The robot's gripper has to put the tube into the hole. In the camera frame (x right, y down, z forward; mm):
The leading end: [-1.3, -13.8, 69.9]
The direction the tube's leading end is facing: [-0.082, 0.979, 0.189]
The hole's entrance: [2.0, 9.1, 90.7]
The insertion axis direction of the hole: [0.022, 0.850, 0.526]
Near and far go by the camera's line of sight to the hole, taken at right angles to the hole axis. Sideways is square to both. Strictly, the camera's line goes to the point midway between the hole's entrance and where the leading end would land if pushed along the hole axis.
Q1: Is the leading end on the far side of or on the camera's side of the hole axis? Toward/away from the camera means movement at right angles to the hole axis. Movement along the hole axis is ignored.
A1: Camera's side
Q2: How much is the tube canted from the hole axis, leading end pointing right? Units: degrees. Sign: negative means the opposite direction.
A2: -6
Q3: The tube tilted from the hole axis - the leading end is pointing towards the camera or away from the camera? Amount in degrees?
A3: Towards, 21°
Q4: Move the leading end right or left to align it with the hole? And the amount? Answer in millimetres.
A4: Right, 2.7 mm
